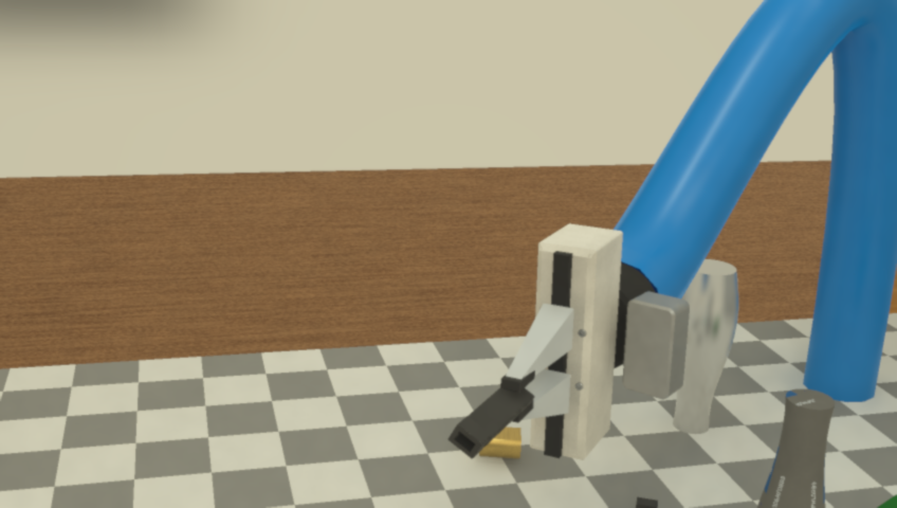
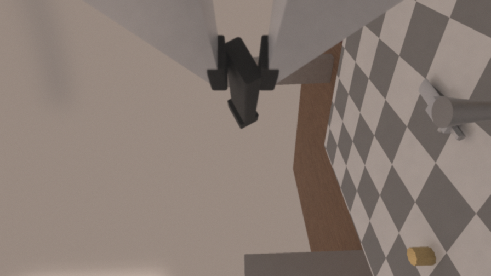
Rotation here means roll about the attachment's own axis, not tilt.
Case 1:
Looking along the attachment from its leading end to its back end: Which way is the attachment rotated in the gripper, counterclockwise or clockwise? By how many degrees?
Clockwise, 28°
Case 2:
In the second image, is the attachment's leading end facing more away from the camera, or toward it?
Away
